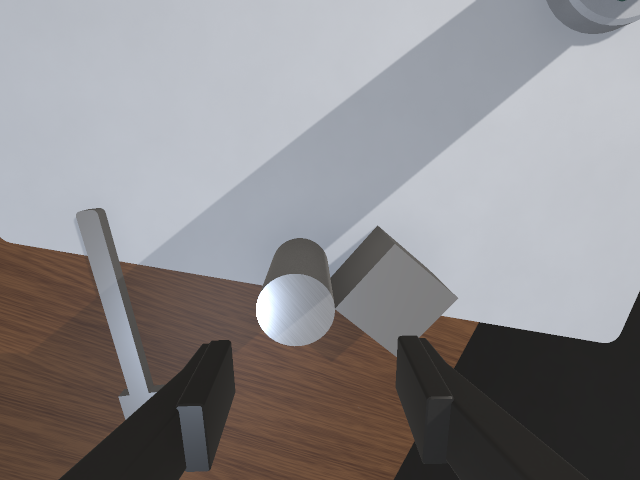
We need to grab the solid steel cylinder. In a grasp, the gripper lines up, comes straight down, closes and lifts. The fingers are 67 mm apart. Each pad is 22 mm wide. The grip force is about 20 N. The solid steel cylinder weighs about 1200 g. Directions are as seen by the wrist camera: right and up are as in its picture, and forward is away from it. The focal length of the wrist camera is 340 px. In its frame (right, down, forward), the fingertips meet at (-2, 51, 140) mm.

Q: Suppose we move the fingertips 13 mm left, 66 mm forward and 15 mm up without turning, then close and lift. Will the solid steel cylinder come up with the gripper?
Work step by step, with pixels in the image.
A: Open fingertips: (239, 301) and (349, 298)
Their height above the table: 81 mm
Way in: clear.
The fingers overlap it by 6 mm from their tips.
Width at the pads: 46 mm
Once gripped, the pads press on it head-on.
Weight: about 1200 g
Center of mass: (298, 284), 5 mm horizontally from the middle of where it's gripped
The pads can hold that.
Answer: Yes.

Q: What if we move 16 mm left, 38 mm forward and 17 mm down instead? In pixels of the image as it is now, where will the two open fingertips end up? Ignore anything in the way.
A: (221, 372) and (349, 369)

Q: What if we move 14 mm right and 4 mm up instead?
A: (267, 357) and (429, 353)

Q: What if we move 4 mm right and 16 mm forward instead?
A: (251, 352) and (397, 349)

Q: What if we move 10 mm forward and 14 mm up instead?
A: (239, 325) and (391, 322)
